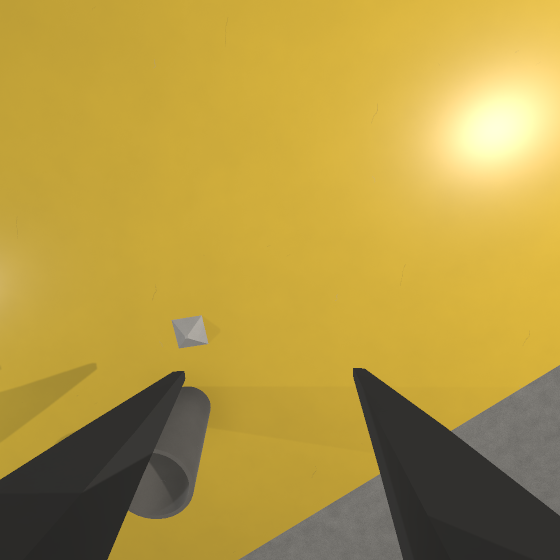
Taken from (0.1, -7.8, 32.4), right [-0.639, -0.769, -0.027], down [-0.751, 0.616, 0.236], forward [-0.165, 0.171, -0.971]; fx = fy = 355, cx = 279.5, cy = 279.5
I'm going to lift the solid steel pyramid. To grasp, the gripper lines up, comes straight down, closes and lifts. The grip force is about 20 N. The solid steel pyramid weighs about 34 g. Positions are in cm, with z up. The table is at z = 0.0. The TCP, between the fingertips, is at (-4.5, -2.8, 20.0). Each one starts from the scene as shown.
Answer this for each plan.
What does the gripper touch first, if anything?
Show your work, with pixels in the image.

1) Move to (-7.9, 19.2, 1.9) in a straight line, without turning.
Path of the gripper's tip: (268, 373) to (132, 433)
Height above the table: 20.0 cm to 1.9 cm
After 20.5 cm, a finger hits the cup at (178, 459).
Answer: The cup

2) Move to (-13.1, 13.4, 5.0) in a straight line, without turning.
Path of the gripper's tip: (268, 373) to (202, 460)
Height above the table: 20.0 cm to 5.0 cm
After 15.9 cm, a finger hits the cup at (162, 451).
Answer: The cup
